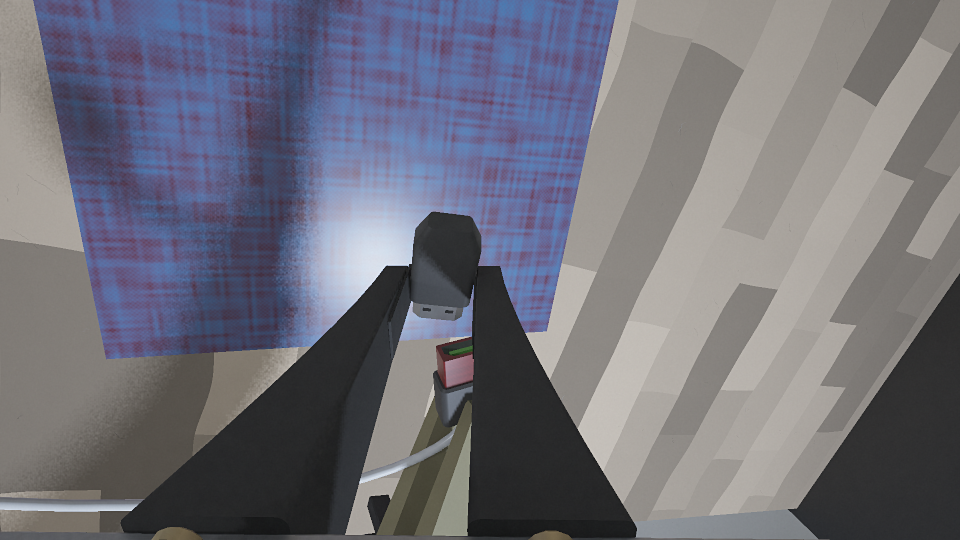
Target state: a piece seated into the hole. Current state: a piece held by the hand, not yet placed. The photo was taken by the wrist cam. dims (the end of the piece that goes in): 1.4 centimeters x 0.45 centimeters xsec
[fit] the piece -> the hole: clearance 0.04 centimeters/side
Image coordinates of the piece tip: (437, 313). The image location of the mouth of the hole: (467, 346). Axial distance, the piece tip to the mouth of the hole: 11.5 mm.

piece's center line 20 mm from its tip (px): (444, 266)
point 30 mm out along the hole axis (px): (464, 257)
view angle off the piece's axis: 37°
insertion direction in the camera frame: [0.01, 0.86, 0.50]
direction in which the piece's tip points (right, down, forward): [-0.15, 0.66, 0.73]
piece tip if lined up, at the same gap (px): (466, 314)
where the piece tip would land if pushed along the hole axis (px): (439, 345)
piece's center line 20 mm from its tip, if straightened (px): (432, 251)
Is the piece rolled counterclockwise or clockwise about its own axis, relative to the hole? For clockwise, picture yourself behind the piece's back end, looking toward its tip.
clockwise
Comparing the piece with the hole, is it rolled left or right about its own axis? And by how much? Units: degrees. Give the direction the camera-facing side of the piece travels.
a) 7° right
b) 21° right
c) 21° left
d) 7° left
c
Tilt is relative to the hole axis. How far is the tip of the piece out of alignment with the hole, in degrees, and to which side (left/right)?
8 degrees, left
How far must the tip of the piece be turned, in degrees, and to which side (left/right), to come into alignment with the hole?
8 degrees, right
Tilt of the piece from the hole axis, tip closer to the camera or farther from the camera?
farther
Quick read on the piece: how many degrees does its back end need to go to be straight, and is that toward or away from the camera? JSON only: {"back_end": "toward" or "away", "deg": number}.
{"back_end": "away", "deg": 18}
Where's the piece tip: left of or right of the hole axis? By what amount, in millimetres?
8.2 mm left
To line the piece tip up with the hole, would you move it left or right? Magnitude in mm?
8.2 mm right
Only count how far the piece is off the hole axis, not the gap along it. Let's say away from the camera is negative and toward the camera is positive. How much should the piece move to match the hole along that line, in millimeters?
+1.4 mm
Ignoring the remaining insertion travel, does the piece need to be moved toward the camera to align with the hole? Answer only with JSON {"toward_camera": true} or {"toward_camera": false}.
{"toward_camera": true}
